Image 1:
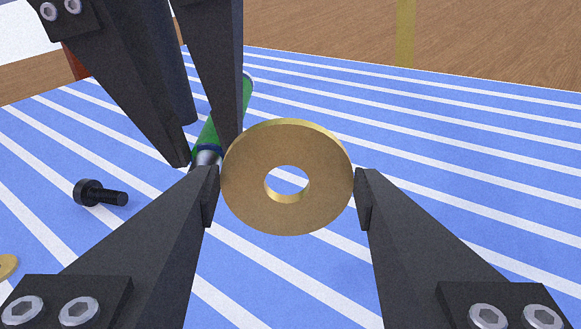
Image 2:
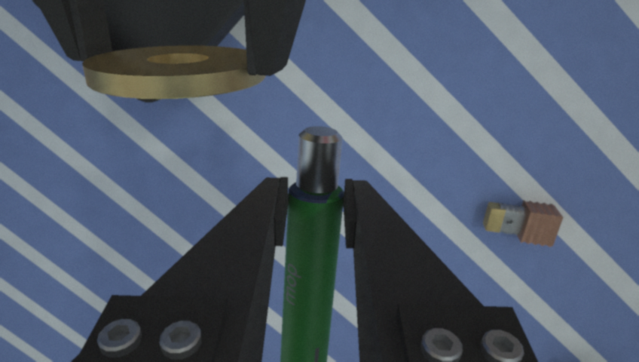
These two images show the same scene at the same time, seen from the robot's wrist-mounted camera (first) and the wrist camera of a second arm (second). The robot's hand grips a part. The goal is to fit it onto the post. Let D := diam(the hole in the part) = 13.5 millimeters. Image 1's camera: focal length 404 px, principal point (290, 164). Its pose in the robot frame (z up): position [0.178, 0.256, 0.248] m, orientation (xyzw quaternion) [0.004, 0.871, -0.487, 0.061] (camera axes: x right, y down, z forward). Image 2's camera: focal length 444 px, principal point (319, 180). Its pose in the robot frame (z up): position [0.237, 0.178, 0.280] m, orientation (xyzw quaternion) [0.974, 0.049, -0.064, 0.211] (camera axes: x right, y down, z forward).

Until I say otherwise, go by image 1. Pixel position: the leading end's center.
(287, 176)
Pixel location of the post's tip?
(199, 185)
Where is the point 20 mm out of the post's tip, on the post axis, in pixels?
(184, 223)
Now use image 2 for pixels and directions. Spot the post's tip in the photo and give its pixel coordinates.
(321, 131)
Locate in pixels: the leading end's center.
(180, 77)
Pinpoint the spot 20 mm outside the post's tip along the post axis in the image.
(327, 50)
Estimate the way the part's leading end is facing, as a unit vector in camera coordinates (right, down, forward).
[-0.02, 0.91, 0.42]
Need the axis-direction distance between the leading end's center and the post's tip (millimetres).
11.9
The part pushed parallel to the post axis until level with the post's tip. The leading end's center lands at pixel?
(182, 127)
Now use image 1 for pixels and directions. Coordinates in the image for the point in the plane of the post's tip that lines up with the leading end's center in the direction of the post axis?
(289, 155)
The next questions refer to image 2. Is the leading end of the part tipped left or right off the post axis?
right
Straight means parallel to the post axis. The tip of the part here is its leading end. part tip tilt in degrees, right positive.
3
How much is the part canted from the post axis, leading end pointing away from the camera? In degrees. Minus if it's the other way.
1
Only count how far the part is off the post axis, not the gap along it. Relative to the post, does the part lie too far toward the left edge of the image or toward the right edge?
It lies too far toward the left edge.
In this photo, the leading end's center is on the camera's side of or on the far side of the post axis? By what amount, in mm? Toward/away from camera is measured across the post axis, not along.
0.3 mm to the camera's side
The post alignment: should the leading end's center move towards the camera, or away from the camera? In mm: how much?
0.3 mm away
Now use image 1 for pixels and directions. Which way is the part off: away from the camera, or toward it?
toward
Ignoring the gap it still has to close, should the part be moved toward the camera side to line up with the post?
No
